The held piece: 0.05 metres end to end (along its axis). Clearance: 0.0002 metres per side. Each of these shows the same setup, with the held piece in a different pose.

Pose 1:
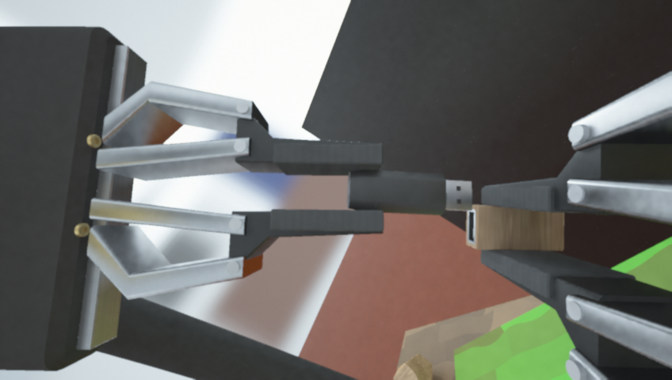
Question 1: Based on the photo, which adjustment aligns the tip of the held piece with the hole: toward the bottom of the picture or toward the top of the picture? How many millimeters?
Down, 12.6 mm
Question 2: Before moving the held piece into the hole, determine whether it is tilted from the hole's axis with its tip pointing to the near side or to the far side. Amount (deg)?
Far side, 4°
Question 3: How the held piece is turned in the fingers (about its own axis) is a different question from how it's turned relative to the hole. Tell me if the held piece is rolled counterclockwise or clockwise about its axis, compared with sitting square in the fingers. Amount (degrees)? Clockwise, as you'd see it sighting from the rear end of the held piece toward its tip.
0°
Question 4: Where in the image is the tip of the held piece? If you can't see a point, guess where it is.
(469, 196)
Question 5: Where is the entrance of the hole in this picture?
(471, 226)

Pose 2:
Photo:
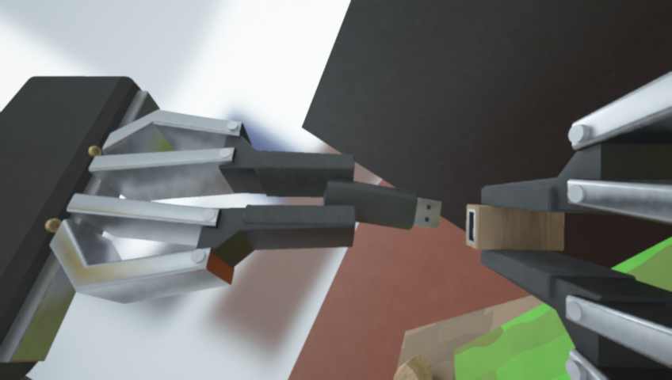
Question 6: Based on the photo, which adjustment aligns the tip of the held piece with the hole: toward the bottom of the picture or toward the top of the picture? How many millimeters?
Down, 4.7 mm
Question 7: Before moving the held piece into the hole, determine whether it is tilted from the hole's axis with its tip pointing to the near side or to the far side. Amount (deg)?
Far side, 9°
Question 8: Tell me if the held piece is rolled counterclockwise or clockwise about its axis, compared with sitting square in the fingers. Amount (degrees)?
Clockwise, 30°
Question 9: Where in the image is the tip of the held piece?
(437, 214)
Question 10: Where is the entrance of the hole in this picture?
(471, 226)

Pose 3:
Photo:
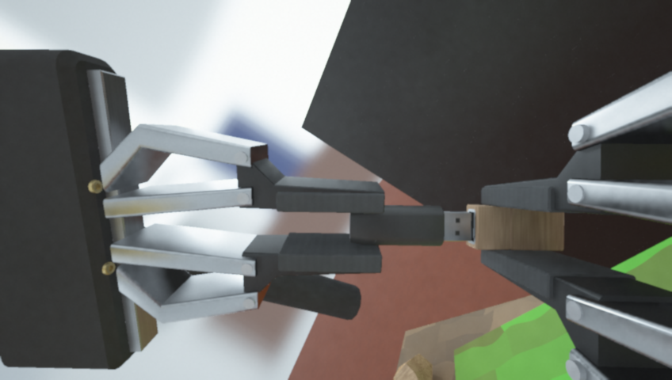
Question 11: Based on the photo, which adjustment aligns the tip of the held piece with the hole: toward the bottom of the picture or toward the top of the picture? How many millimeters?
0.0 mm
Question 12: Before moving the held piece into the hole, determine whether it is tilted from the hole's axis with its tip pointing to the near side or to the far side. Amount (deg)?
0°
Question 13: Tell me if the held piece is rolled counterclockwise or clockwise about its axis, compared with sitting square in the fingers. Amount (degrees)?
Counterclockwise, 11°
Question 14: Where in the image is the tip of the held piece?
(468, 226)
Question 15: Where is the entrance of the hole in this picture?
(471, 226)

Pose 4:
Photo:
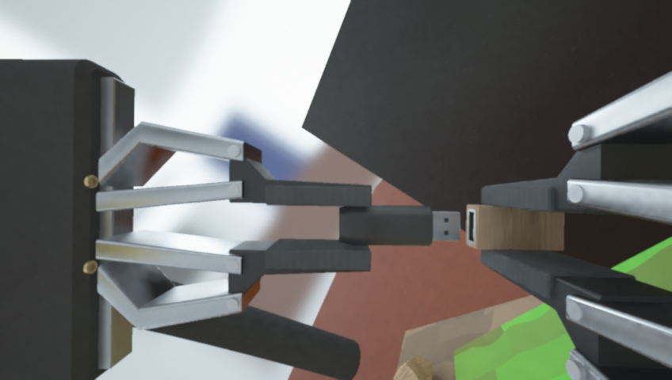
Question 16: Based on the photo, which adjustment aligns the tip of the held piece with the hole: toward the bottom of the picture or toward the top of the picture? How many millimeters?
0.0 mm
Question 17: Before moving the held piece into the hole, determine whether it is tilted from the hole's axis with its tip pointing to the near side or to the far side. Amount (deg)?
0°
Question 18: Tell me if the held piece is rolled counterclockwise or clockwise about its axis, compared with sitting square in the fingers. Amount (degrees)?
0°
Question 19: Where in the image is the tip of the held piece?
(457, 226)
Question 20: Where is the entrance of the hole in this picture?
(471, 226)

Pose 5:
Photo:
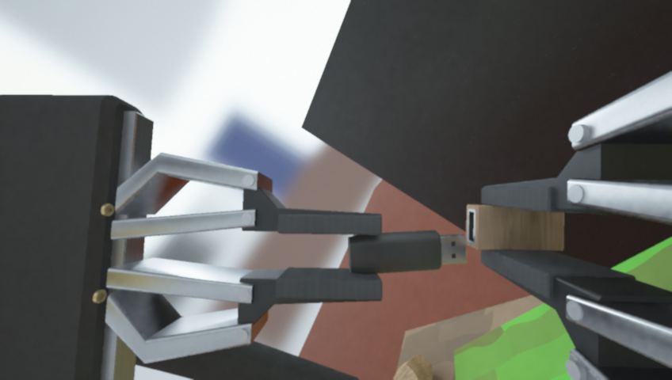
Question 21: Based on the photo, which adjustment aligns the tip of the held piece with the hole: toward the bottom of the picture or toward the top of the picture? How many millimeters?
Up, 9.3 mm
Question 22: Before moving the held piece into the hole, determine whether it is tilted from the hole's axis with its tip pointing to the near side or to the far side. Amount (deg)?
Far side, 4°
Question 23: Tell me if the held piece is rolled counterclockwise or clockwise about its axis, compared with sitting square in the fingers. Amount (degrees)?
Clockwise, 6°
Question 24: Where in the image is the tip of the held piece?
(463, 248)
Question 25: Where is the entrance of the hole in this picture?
(471, 226)

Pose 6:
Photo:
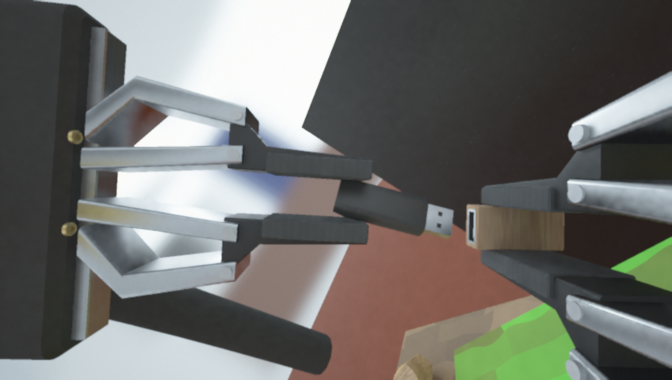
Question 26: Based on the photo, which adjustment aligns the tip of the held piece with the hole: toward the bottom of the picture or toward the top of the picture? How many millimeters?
Down, 0.6 mm
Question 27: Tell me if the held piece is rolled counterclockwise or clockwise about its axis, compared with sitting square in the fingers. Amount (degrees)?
Counterclockwise, 22°
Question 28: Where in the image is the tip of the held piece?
(450, 224)
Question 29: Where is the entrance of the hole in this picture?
(471, 226)

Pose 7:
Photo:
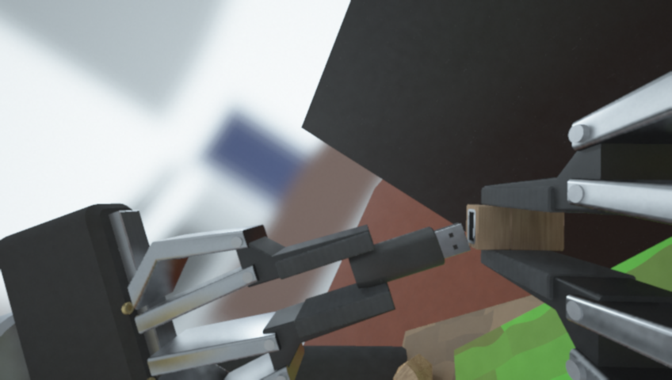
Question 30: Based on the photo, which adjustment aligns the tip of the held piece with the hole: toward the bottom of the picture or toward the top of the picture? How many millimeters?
Up, 4.2 mm
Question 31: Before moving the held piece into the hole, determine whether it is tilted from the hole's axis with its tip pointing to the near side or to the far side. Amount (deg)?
Near side, 7°
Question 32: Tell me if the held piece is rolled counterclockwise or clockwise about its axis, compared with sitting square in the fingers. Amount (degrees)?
0°
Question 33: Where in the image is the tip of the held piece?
(464, 236)
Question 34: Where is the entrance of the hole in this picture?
(471, 226)

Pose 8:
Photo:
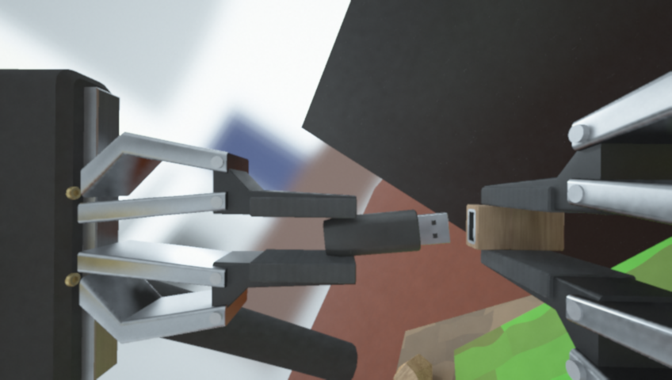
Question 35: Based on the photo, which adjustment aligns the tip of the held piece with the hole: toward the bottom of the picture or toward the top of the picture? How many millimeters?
Up, 0.6 mm
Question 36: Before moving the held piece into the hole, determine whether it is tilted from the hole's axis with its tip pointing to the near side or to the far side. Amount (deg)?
Near side, 6°
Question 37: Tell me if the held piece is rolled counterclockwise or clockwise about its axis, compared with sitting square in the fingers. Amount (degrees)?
Counterclockwise, 1°
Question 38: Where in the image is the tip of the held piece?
(447, 227)
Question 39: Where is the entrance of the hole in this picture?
(471, 226)
